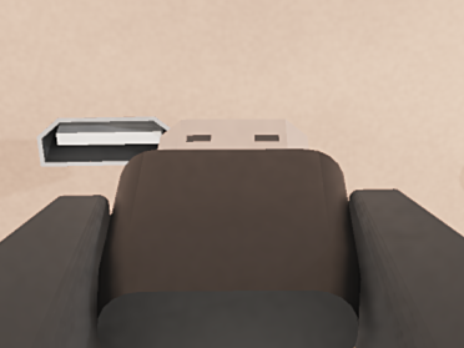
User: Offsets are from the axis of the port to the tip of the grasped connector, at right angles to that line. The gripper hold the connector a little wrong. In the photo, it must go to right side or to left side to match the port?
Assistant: Left side
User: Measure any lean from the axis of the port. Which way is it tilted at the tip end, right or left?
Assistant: right
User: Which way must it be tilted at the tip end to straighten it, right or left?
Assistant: left
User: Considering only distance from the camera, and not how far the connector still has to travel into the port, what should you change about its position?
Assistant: Move it farther from the camera
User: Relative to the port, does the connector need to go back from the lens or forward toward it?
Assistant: Back from the lens, 7.0 mm.
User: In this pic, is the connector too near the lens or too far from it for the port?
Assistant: Too near
